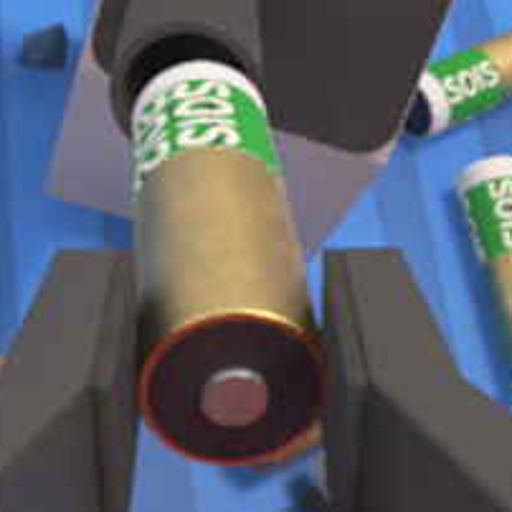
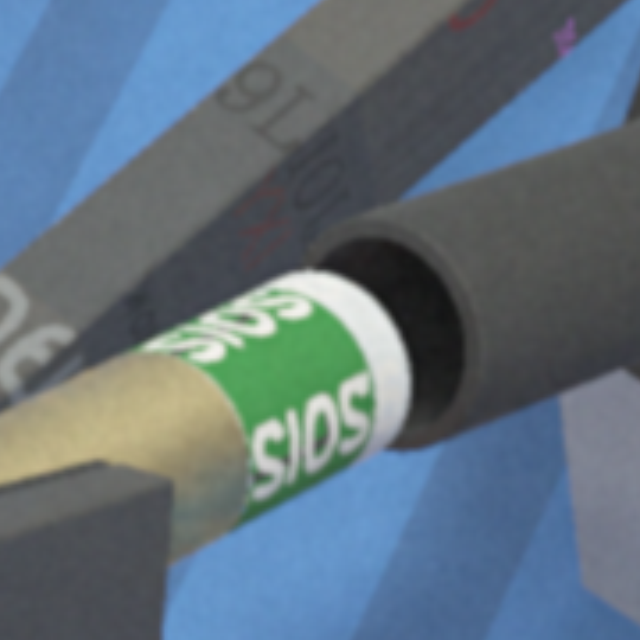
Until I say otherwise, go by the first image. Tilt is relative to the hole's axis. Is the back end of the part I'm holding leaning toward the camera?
No.
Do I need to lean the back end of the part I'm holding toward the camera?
Yes.
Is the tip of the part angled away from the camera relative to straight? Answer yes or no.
no
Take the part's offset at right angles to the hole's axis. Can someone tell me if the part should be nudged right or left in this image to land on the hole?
It should be nudged left.
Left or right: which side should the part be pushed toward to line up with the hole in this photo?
left
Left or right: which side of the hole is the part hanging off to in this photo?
right
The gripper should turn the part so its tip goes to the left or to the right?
So the tip goes to the right.
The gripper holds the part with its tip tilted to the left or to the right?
The tip is tilted to the left.
